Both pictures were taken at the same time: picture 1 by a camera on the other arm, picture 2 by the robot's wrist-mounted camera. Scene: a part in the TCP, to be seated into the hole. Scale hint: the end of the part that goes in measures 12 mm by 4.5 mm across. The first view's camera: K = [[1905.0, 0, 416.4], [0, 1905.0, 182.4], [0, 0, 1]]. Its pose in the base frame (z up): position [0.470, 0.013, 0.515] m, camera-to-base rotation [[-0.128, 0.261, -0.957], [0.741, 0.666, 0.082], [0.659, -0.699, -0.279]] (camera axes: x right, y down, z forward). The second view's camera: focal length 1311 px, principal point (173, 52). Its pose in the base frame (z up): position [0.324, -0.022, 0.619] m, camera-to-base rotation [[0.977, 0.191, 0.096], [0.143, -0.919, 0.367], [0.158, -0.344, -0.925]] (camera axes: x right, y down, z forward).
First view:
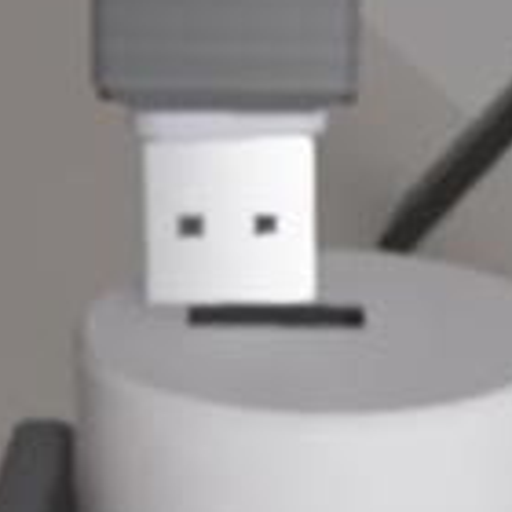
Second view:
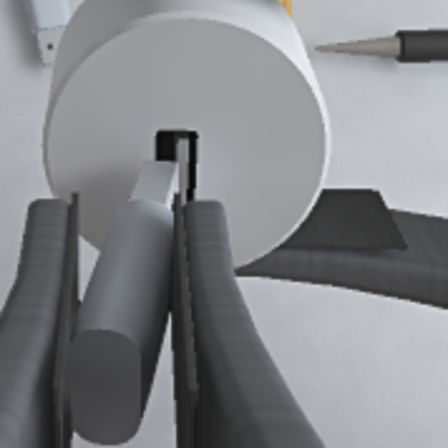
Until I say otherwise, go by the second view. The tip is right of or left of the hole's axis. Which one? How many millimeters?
2 mm left
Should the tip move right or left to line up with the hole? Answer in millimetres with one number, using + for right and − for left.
2
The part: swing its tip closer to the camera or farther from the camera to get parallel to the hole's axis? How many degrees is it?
1° farther
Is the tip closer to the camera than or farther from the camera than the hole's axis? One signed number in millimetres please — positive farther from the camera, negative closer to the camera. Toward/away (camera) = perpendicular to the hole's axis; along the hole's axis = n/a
3
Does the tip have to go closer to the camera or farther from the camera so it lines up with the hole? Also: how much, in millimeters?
3 mm closer
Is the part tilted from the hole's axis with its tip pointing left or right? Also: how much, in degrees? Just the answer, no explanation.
9° right
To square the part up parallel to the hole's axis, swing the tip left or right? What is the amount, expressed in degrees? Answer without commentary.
9° left
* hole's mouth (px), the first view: (276, 315)
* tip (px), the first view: (231, 298)
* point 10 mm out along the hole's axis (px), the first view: (278, 181)
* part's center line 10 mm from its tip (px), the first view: (228, 161)
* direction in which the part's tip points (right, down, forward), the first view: [0.01, 0.99, 0.11]
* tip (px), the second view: (160, 203)
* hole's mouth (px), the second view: (175, 177)
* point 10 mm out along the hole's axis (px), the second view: (177, 213)
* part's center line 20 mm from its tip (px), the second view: (134, 287)
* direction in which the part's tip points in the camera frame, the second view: [0.13, -0.35, 0.93]
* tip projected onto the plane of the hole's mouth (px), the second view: (160, 201)
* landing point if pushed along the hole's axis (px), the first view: (231, 307)
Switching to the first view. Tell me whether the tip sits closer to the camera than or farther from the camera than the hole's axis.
farther
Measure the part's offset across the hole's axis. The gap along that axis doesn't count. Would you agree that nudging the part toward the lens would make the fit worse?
No
